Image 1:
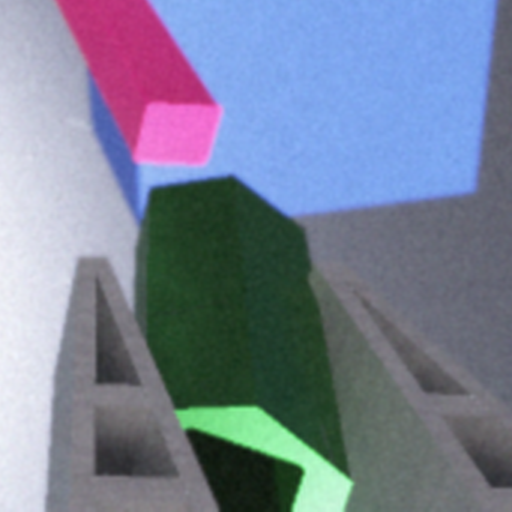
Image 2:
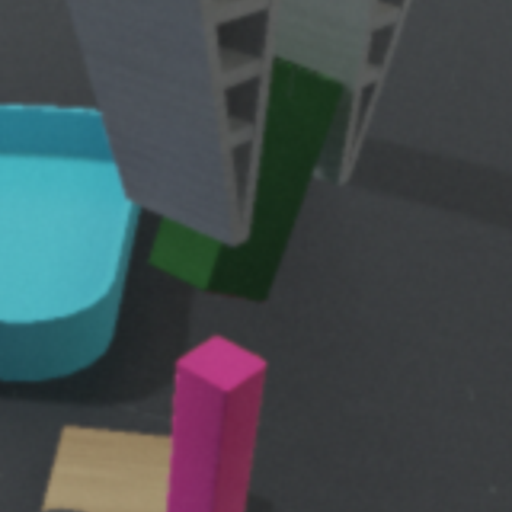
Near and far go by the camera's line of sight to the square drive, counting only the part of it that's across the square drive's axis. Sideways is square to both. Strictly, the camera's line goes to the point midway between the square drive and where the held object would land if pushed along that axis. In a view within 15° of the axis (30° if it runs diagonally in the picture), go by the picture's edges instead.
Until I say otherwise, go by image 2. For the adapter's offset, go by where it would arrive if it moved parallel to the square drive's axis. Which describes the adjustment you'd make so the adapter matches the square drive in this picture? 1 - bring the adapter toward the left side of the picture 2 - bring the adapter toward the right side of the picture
2
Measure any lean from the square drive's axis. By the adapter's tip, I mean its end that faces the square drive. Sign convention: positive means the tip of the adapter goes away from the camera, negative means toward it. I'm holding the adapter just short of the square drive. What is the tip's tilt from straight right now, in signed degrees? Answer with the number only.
-17
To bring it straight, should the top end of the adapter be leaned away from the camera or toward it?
Lean it 17 degrees toward the camera.
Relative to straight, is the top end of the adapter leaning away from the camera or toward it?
It leans 17 degrees away from the camera.
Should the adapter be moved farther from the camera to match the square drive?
No
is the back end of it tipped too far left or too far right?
right
